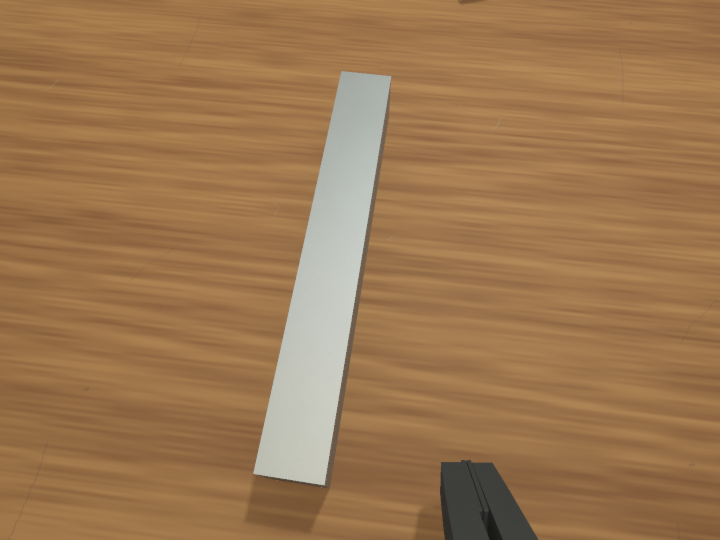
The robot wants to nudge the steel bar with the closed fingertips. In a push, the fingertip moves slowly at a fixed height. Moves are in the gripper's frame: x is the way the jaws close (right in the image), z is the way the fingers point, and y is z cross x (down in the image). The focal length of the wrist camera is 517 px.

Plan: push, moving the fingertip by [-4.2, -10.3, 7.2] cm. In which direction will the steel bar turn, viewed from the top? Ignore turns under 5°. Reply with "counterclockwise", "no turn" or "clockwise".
counterclockwise

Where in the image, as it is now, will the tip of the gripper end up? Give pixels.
[334, 130]

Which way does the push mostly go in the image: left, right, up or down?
up

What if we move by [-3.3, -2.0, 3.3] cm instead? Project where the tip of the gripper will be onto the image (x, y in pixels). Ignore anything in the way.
[353, 365]

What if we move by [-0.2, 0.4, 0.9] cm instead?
[452, 471]
